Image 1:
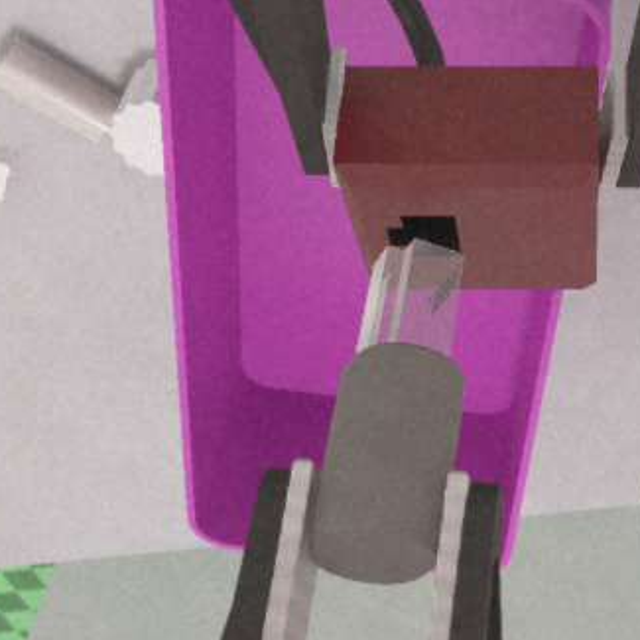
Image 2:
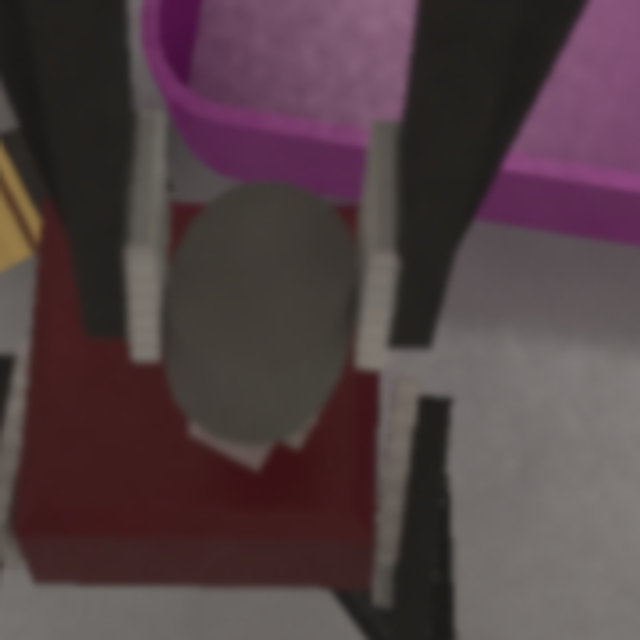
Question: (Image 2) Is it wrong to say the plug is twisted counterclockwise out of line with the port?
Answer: Yes

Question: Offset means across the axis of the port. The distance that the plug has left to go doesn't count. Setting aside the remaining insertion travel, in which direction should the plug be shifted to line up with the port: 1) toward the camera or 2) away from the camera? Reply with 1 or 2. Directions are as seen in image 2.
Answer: 2

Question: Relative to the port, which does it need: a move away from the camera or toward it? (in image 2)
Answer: away

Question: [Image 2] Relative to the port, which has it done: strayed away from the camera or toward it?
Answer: toward

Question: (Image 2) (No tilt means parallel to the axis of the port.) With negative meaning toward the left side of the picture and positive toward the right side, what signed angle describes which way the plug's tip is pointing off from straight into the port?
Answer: -2°

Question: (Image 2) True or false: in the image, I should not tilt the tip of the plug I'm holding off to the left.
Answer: True

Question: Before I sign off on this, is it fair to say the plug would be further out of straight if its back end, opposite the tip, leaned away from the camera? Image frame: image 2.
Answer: No

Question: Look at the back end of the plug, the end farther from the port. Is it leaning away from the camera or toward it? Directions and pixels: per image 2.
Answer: Toward it

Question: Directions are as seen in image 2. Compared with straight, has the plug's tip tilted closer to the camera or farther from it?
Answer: Farther from the camera.
